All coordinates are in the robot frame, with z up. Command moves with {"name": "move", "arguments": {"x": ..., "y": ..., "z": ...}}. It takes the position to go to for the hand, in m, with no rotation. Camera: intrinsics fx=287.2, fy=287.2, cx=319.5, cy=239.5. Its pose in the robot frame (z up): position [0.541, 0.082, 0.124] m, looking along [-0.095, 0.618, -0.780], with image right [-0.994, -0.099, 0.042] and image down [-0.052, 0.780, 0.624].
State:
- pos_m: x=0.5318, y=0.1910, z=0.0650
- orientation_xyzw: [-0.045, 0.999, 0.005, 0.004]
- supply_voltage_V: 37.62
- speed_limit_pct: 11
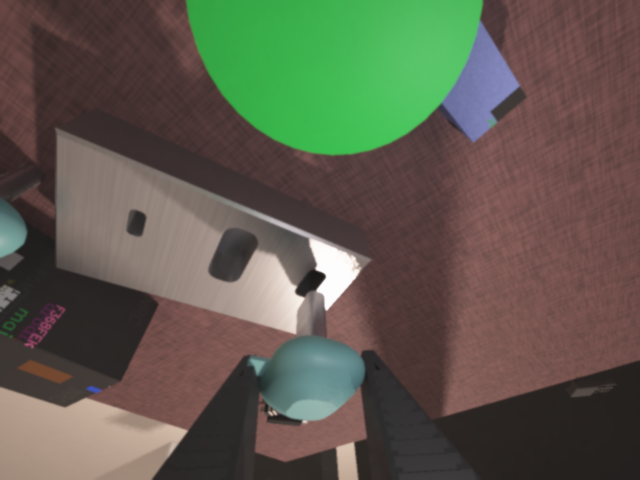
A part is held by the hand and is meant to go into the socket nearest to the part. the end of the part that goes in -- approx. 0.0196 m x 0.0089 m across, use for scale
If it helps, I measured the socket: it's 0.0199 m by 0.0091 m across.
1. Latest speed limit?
11%
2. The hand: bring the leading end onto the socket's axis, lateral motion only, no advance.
{"name": "move", "arguments": {"x": 0.5321, "y": 0.1882, "z": 0.0650}}
